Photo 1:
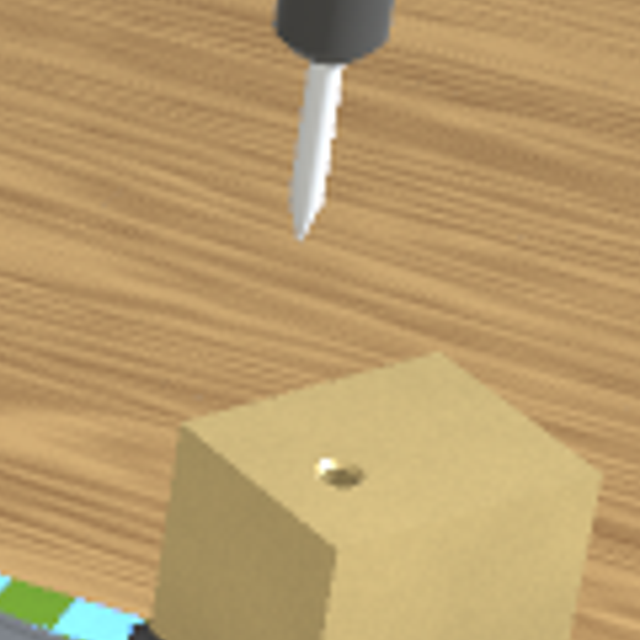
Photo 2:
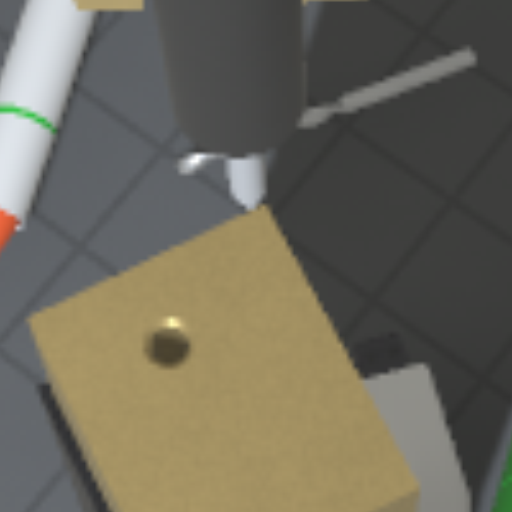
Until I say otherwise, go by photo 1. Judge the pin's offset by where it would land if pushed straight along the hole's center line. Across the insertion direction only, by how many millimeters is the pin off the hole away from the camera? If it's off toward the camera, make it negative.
+7 mm

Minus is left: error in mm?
-8 mm

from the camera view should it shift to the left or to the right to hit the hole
to the right
